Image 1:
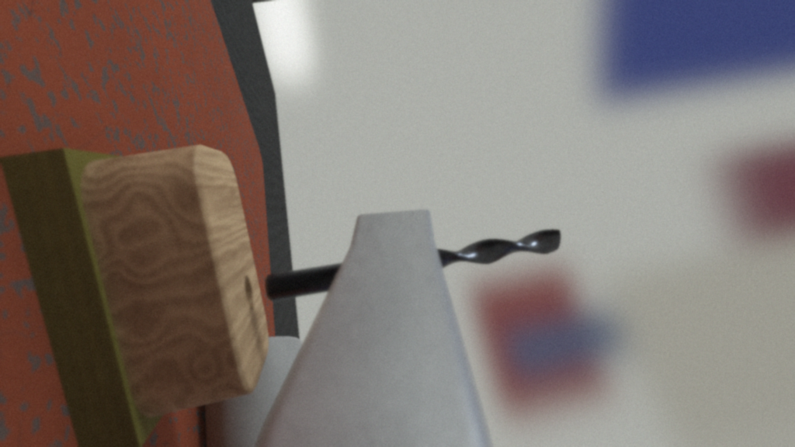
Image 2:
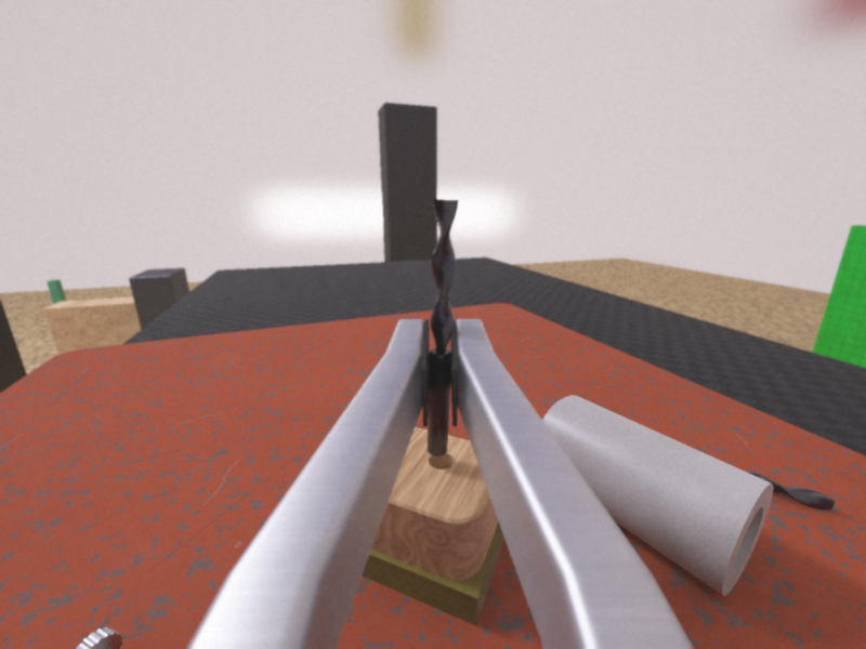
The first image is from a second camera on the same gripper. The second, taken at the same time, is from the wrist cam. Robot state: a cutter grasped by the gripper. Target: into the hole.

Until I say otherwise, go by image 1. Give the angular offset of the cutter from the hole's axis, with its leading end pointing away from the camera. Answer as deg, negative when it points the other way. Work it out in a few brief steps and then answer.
If it were straight, the cutter would be seen about 81° from end-on
It's seen about 81° from end-on
Its rear end leans 81 - 81 = 0°
Answer: 0

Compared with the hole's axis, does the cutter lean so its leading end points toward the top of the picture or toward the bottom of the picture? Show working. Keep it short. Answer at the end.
Leading end at (267, 288)
50 mm back along its center line: (460, 256)
If it were straight, that would be at (459, 249)
The difference has a component of 6.7 px toward the bottom of the picture
At about 3.8 px/mm, that's 6.7 / 3.8 = 1.8 mm
Its rear end leans asin(1.8 / 50) = 2° that way, so its leading end points toward the top of the picture
Answer: up

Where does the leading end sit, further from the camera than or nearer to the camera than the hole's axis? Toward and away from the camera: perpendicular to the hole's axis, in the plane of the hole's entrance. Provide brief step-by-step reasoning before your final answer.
Image 1: leading end at (267, 288), hole at (249, 292)
Image 2: leading end at (437, 451), hole at (441, 460)
Let g be the gap along the axis, d the offset away from image 1's camera, and s the offset downward in image 1
s ≈ -0.3 mm
In image 1 it looks 4.2 mm out along the axis: 0.98 g + 0.2 d = 4.2
In image 2 it looks -1.5 mm across the axis (right is positive): 0.57 d + 0.82 s = -1.5
Solving: g = 4.7 mm, d = -2.2 mm
Answer: nearer
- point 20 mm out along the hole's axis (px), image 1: (329, 276)
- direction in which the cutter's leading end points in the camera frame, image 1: [-0.98, 0.15, -0.15]
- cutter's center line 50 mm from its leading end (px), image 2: (442, 302)
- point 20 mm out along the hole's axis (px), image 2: (441, 406)
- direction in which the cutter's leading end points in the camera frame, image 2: [-0.03, 0.95, 0.31]
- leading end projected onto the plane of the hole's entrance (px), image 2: (437, 463)
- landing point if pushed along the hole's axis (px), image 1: (247, 292)

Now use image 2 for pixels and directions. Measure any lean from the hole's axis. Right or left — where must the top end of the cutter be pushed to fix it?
It must be pushed to the left.

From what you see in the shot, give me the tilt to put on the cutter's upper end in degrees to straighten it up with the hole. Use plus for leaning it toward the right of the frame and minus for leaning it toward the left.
-2°
